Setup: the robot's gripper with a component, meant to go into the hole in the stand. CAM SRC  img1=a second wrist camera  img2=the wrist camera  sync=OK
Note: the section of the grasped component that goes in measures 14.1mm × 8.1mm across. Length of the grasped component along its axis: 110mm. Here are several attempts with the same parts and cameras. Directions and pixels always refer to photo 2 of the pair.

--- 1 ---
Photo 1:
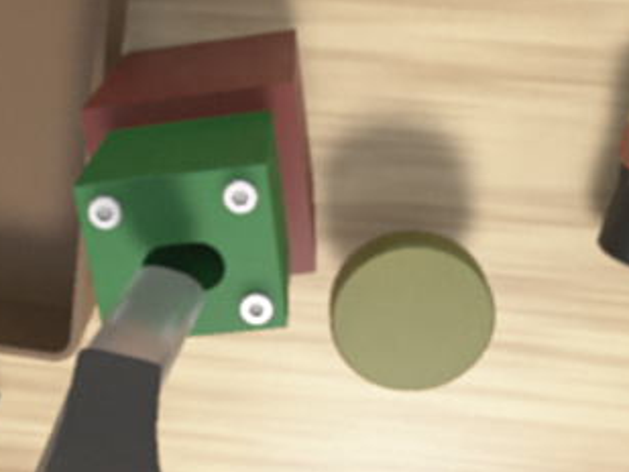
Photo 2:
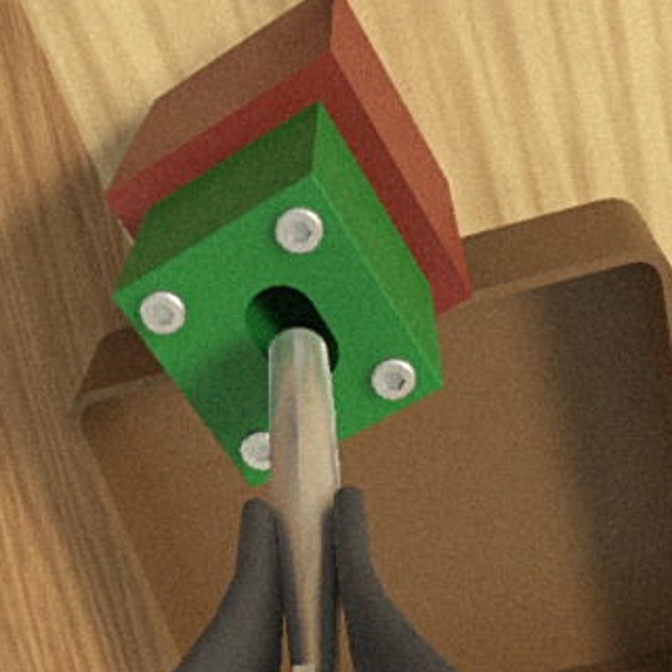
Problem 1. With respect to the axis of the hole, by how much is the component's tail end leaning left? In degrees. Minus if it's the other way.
-4

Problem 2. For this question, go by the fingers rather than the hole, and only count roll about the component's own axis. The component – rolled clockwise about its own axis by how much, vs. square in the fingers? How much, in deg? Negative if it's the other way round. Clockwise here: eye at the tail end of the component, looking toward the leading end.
0

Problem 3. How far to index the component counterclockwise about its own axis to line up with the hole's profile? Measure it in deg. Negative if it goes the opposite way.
24

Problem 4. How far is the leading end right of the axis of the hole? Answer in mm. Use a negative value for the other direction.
1.4

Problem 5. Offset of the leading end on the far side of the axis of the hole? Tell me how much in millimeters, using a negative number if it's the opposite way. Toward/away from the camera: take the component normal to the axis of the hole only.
1.0

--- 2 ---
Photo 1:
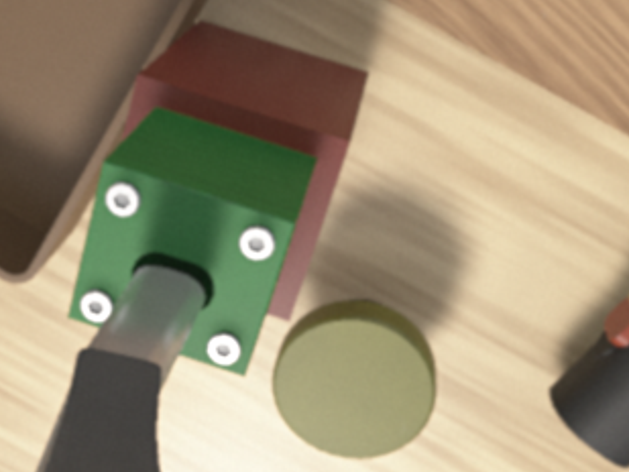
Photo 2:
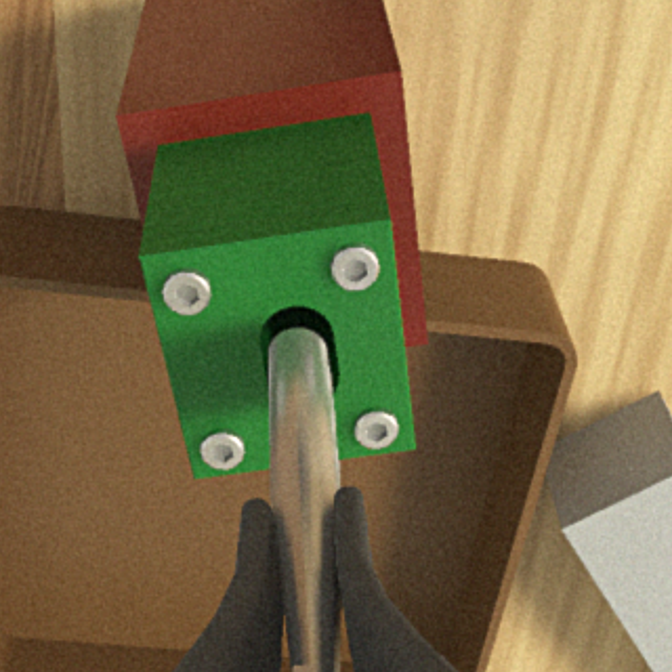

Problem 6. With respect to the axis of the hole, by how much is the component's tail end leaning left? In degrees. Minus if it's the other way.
0

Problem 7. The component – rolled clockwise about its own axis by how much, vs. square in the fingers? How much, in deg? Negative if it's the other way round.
0

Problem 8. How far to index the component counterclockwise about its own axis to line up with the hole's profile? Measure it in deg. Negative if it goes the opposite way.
0

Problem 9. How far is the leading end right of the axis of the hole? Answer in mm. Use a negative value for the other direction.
0.0

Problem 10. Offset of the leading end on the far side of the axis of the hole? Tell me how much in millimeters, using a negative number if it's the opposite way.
0.0

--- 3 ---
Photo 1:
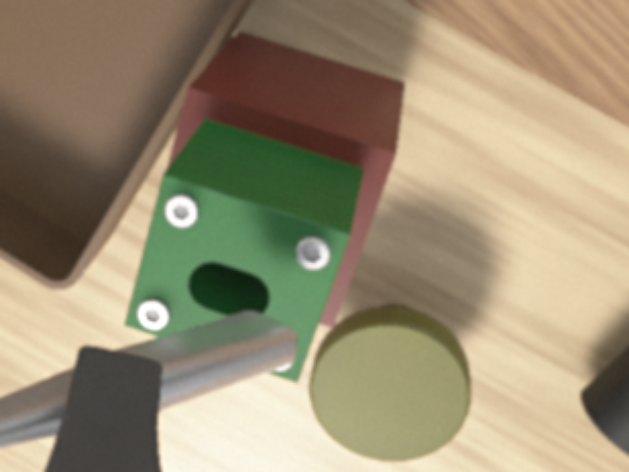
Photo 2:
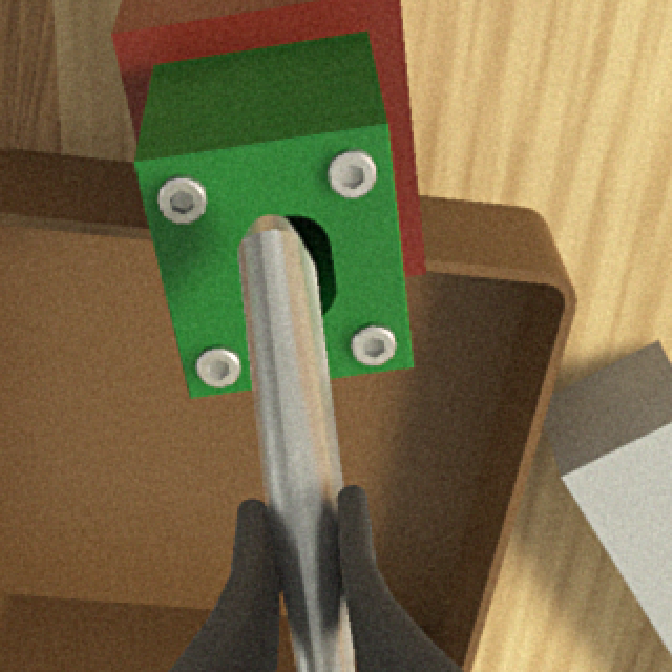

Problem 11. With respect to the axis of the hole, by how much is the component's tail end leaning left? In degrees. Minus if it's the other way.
-4

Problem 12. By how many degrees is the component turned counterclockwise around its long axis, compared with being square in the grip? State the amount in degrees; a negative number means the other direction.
10

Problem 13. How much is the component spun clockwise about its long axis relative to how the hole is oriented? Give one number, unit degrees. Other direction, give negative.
-10

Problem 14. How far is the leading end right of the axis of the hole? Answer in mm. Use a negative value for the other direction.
-2.9

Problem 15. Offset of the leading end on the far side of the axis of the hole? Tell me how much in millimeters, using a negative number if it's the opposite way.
-11.6

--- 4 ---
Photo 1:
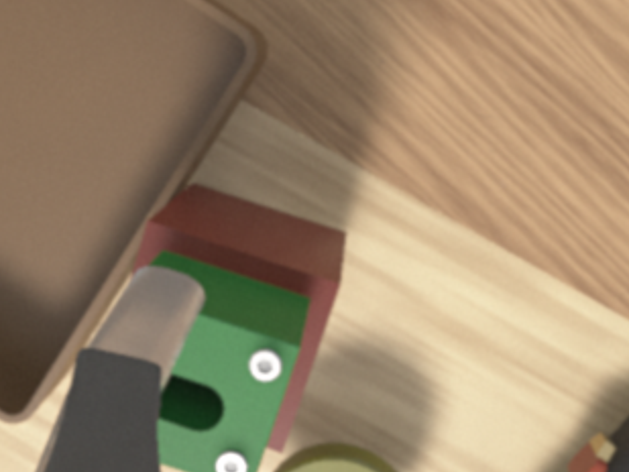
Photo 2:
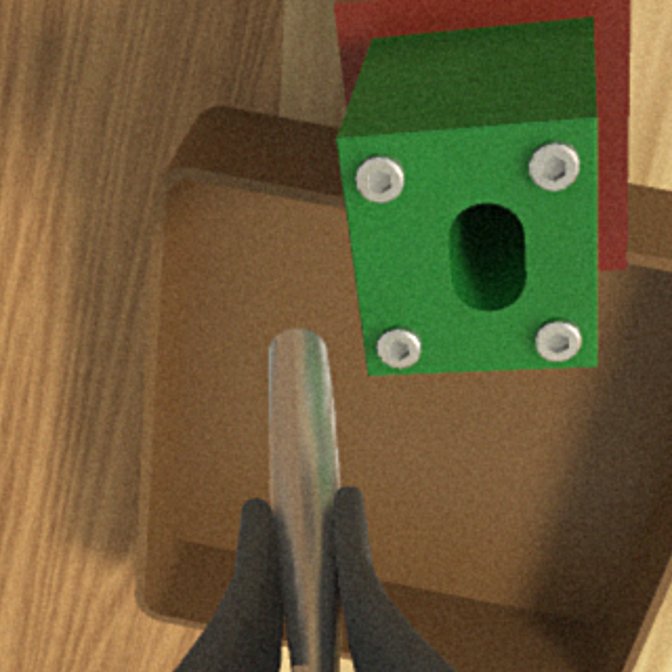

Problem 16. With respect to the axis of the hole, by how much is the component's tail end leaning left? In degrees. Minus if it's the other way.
-10

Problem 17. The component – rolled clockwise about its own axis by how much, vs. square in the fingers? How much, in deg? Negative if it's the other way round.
0

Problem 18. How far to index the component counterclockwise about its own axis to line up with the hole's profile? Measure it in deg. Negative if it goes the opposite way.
0

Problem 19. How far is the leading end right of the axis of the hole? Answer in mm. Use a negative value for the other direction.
-22.7

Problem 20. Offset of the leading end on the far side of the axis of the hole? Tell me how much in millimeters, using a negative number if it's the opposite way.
15.7

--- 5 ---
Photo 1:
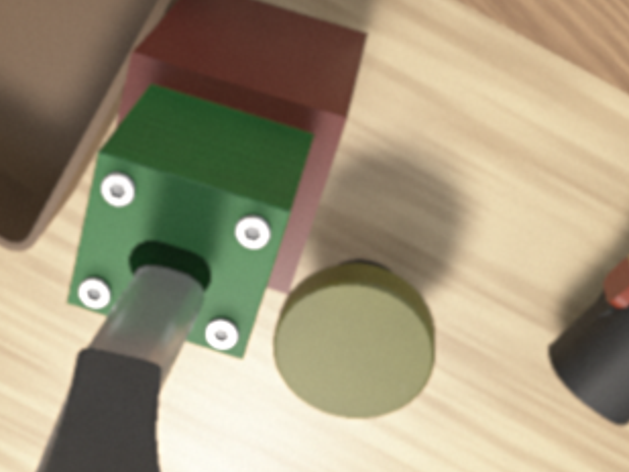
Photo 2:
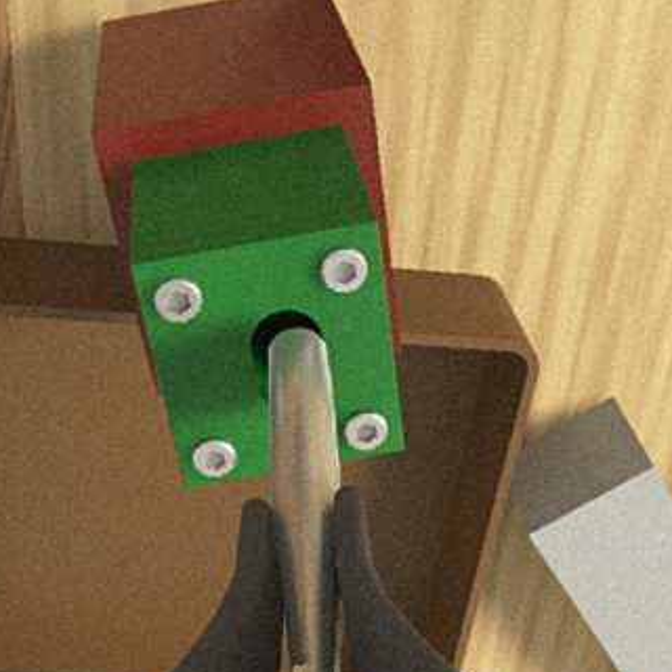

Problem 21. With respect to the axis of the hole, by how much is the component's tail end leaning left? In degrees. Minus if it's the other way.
4

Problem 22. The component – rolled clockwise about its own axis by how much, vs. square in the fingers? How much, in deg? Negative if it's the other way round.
0

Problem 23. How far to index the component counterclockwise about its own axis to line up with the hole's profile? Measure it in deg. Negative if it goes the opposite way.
0

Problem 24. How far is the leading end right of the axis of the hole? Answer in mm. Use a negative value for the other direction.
1.5

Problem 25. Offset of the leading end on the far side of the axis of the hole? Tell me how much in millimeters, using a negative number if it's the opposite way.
-1.3
